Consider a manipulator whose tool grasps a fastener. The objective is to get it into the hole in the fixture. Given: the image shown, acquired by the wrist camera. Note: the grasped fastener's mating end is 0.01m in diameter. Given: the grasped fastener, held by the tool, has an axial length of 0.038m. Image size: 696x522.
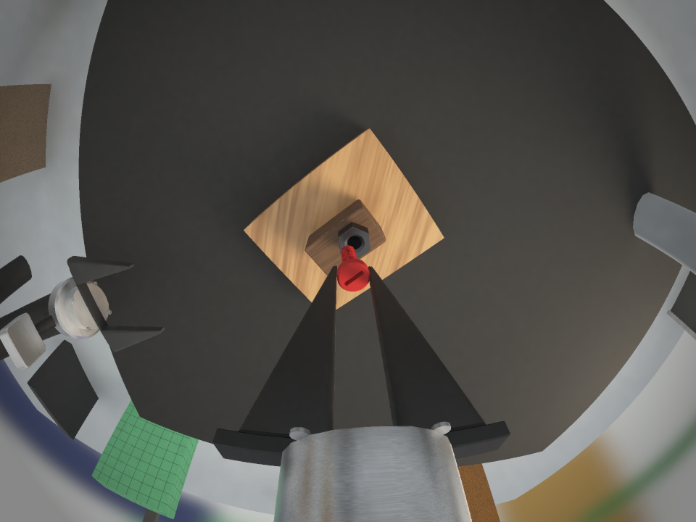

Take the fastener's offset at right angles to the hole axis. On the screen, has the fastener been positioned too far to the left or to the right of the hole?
It has been positioned too far to the left.
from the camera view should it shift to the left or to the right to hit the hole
to the right
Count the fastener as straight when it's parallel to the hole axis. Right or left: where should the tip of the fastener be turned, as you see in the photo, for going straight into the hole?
right
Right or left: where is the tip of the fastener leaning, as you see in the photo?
left
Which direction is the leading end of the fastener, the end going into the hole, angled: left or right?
left
